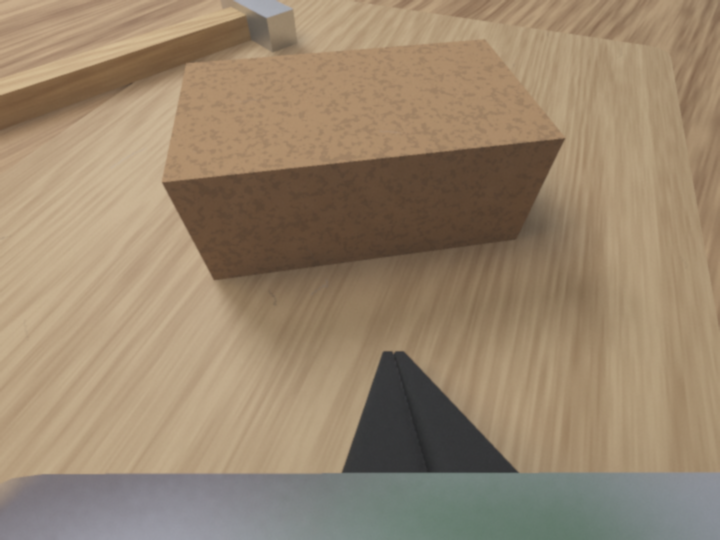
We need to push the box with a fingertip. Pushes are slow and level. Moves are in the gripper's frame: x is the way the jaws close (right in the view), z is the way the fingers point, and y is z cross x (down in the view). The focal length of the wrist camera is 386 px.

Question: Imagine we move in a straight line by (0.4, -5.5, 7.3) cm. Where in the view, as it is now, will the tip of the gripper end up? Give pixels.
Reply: (391, 174)

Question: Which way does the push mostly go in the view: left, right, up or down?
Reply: up

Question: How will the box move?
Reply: It slides, and turns counterclockwise by about 25° (seen from above).

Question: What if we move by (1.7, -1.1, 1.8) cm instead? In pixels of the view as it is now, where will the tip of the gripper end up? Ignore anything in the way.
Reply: (439, 310)
